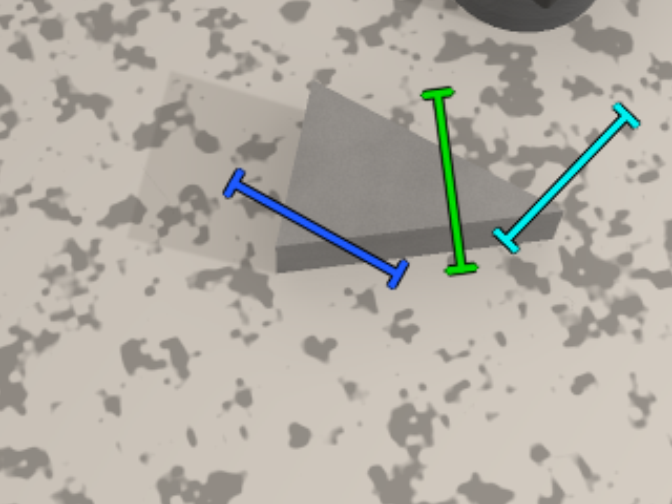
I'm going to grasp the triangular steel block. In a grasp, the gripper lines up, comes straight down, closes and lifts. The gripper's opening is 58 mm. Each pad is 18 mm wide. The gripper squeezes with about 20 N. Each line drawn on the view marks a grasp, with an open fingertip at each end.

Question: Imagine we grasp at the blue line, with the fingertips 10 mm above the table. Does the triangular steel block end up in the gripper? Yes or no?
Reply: No
